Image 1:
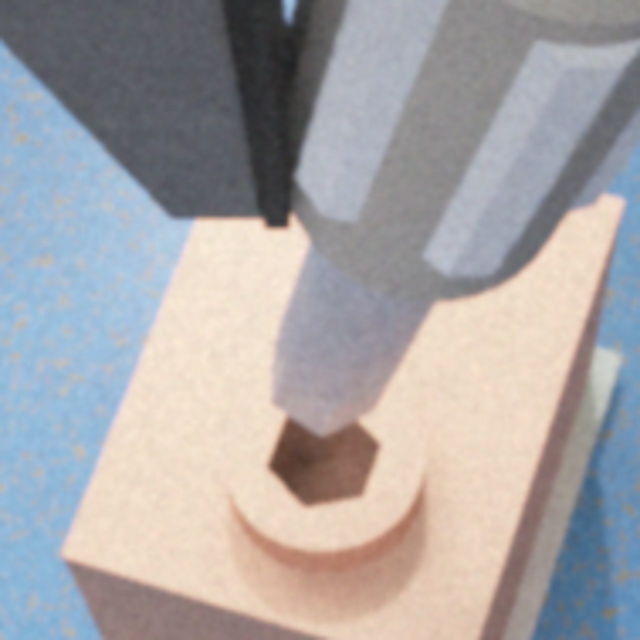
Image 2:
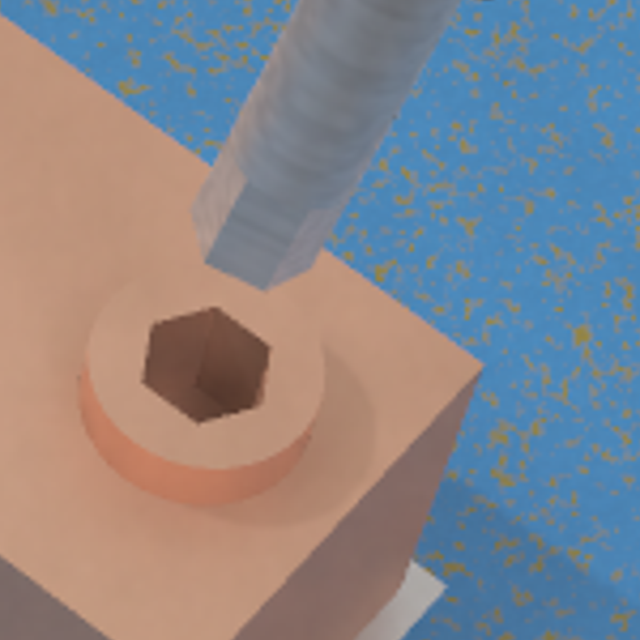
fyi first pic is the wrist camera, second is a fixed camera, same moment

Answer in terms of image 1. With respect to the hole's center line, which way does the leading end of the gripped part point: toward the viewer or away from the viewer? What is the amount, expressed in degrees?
away, 9°
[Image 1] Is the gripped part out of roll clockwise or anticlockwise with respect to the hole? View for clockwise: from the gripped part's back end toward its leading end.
anticlockwise
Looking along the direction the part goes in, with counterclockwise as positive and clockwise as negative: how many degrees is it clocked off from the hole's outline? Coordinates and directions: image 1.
18°
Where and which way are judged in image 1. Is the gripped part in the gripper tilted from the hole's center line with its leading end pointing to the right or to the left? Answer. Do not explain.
left
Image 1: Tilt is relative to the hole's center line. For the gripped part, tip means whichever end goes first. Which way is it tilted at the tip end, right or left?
left
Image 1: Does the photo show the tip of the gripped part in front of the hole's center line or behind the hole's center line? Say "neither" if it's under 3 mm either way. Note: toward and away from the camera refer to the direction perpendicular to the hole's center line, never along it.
neither
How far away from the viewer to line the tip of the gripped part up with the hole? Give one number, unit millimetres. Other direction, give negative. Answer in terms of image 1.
0.6
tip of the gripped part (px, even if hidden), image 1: x=322, y=381
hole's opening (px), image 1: x=324, y=456
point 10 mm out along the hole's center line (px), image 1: x=318, y=408
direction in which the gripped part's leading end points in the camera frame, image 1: [-0.19, 0.16, 0.97]
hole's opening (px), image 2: x=206, y=364
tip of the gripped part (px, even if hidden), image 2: x=247, y=243
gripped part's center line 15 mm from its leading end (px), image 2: x=320, y=110
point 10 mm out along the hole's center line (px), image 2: x=225, y=294
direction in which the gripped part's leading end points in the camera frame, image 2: [-0.29, 0.59, 0.75]
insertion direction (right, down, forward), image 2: [-0.10, 0.51, 0.85]
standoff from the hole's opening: 16.3 mm
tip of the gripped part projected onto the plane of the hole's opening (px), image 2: x=215, y=361
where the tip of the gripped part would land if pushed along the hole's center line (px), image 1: x=330, y=461
